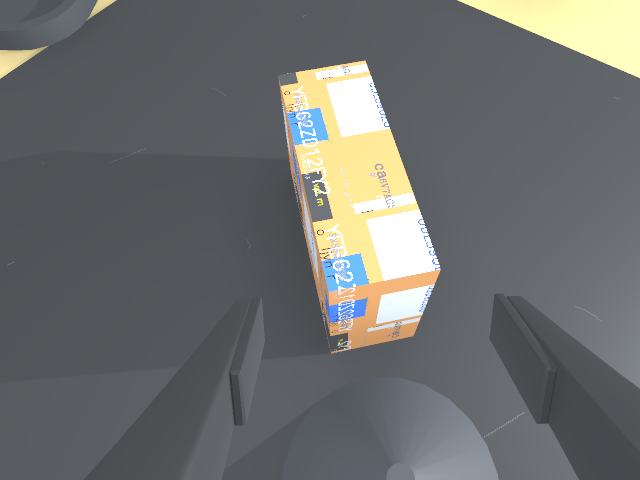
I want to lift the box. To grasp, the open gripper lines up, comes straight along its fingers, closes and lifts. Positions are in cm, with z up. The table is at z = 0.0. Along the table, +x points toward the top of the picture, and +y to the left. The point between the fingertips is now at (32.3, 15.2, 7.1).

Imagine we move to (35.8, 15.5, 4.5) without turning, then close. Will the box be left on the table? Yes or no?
No

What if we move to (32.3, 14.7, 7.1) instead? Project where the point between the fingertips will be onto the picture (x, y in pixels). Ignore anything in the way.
(401, 317)

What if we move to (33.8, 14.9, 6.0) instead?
(381, 279)
